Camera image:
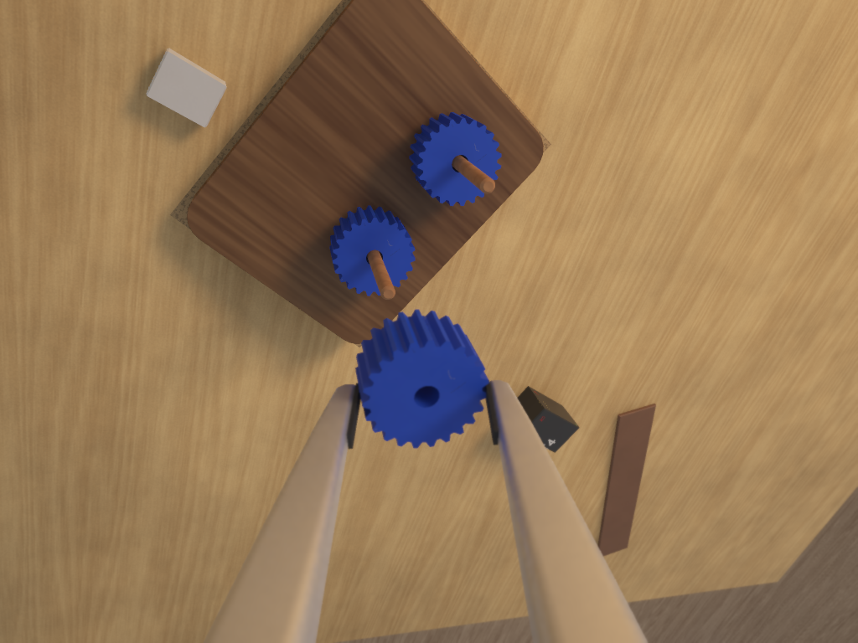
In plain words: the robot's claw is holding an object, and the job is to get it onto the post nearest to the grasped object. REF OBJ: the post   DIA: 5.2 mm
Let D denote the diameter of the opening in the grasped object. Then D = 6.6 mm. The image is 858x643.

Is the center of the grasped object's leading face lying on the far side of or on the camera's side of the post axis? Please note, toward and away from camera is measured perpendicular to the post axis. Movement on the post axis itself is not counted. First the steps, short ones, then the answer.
Leading end at x=414, y=362, post at x=388, y=294
Gap along the axis ≈ 43.2 mm
Pushed straight on, it lands at x=389, y=298
Its miss has a component of 4.5 px away from the camera
Scale that way ≈ 2.64 px/mm
Offset = 4.5 / 2.64 = 1.7 mm
Answer: Far side
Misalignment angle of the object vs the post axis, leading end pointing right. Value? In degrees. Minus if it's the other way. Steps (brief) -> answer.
Leading end at x=414, y=362
10 mm back along its center line: x=421, y=381
If it were straight, that would be at x=421, y=381
The difference has a component of 0.4 px left
At about 3.81 px/mm, that's 0.4 / 3.81 = 0.1 mm
Its rear end leans asin(0.1 / 10) = 1° that way, so its leading end points right
Answer: 1
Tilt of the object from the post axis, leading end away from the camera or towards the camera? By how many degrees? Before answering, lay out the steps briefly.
If it were straight, the object would be seen about 33° from end-on
It's seen about 33° from end-on
Its rear end leans 33 - 33 = 0°
Answer: 0°
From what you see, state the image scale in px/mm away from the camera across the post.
2.6
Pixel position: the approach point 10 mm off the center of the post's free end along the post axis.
x=393, y=306
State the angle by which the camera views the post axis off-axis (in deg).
26°
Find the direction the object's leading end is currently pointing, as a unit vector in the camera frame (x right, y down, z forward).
[-0.21, -0.45, 0.87]
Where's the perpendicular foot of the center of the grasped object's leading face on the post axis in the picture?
x=412, y=357
